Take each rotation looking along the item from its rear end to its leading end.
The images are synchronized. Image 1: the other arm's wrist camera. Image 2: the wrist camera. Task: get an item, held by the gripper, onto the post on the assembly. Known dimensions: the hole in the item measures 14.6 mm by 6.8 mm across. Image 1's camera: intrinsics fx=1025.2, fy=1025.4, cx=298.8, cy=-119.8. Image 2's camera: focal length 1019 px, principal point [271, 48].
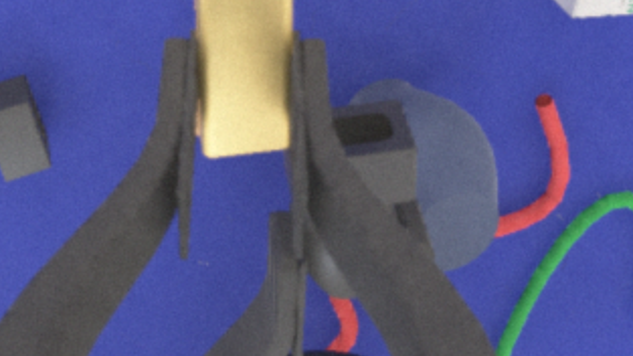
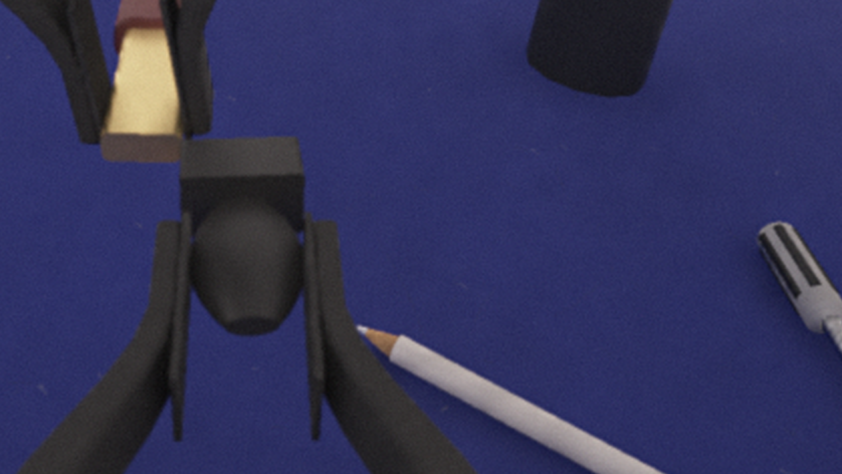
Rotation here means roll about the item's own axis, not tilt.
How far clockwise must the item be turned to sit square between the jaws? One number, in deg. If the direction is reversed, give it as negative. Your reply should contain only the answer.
0
